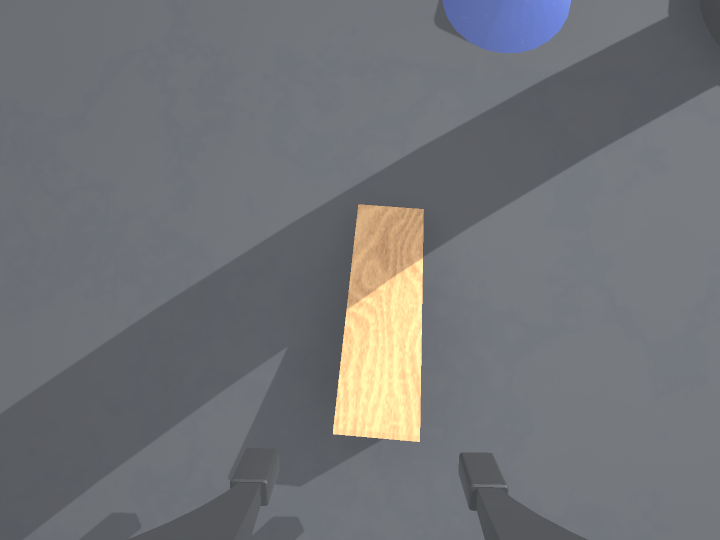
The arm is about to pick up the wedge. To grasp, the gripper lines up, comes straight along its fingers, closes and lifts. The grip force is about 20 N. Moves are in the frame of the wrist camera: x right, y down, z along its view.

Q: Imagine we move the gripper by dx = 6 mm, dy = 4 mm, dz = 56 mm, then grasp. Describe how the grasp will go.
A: It's held firmly, and lifts cleanly.

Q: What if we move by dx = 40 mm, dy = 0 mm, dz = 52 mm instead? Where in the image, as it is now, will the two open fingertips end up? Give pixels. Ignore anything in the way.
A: (392, 411) and (526, 414)

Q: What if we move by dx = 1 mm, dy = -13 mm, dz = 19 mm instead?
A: (291, 402) and (451, 405)

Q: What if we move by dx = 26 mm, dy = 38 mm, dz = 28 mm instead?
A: (359, 528) and (511, 532)

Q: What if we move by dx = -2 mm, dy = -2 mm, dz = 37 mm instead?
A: (290, 418) and (434, 421)

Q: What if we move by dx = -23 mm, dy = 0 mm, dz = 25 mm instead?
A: (228, 433) and (382, 436)

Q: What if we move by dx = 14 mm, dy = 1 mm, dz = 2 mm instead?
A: (322, 458) and (498, 462)

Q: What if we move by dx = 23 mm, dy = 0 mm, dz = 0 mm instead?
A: (348, 459) and (528, 463)
